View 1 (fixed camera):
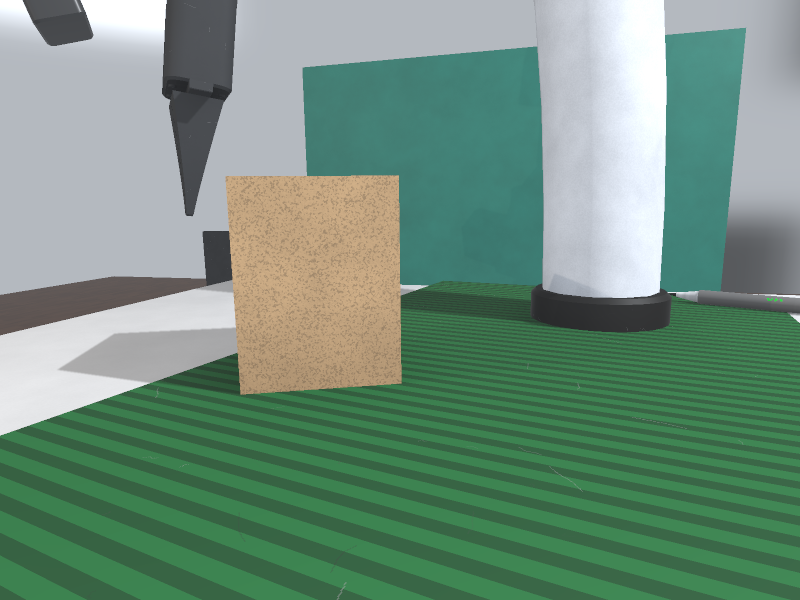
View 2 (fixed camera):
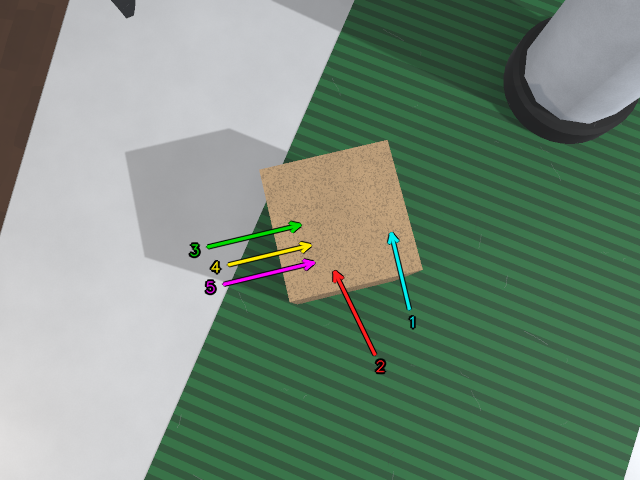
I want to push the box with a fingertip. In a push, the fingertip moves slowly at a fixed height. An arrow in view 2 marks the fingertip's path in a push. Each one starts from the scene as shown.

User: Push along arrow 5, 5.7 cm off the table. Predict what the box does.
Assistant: It slides, and turns counterclockwise by about 20° (seen from above).

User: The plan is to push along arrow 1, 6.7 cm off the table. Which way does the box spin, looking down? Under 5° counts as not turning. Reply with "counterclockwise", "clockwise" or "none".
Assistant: counterclockwise
